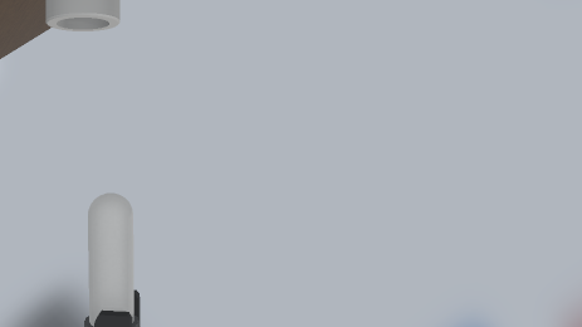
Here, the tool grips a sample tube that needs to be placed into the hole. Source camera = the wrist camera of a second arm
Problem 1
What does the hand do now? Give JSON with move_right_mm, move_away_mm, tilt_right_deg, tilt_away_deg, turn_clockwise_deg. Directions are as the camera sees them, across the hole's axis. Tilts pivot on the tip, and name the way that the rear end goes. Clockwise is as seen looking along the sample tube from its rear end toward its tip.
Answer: {"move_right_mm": -6.0, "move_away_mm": -9.7, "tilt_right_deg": -1, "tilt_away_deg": -2, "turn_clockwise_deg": 0}

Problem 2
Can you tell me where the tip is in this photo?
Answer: [110, 193]

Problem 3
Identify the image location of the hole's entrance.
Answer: [82, 23]

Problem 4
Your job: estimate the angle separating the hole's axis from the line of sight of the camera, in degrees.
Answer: 77

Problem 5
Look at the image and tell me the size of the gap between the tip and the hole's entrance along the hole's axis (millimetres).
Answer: 38.2

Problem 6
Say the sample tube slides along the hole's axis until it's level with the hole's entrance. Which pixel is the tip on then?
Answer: [109, 32]
